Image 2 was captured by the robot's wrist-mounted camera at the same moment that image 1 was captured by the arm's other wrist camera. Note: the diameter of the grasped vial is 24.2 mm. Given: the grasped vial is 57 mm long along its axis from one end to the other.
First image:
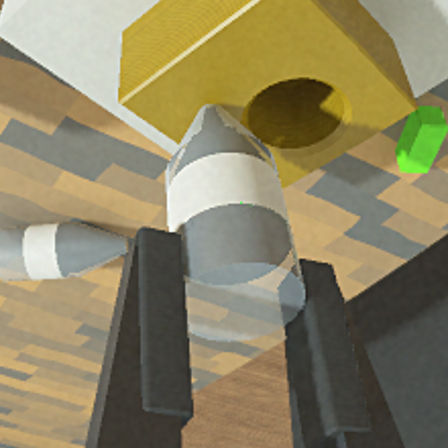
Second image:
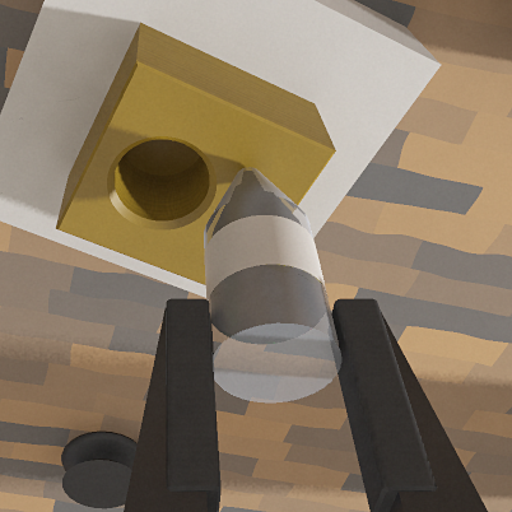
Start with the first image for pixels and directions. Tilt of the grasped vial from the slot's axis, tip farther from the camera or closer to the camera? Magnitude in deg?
farther, 6.1°
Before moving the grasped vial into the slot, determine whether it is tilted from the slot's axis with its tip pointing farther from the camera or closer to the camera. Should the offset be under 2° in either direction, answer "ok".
farther
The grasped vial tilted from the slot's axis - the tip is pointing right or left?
left
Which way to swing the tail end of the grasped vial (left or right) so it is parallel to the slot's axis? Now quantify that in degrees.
left, 3.9°
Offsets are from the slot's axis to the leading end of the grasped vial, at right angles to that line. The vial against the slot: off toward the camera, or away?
toward the camera
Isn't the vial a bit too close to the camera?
Yes
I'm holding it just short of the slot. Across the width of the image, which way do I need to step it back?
To the right.
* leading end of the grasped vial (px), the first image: [211, 113]
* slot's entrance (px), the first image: [296, 120]
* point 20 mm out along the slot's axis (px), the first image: [307, 182]
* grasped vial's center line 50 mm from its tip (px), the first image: [236, 276]
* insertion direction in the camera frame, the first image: [0.04, -0.71, 0.70]
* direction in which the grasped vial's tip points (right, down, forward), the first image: [-0.01, -0.63, 0.78]
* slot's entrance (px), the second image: [161, 185]
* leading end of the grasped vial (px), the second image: [248, 176]
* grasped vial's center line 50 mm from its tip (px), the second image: [271, 336]
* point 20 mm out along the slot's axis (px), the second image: [161, 230]
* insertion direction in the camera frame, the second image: [0.00, -0.52, 0.85]
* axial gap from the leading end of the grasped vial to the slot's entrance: 1.6 mm
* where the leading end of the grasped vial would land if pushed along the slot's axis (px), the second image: [247, 173]
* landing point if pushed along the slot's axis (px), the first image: [210, 108]
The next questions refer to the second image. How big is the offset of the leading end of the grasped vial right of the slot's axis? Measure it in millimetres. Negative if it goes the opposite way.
22.0
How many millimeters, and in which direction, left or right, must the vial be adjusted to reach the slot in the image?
22.0 mm, left
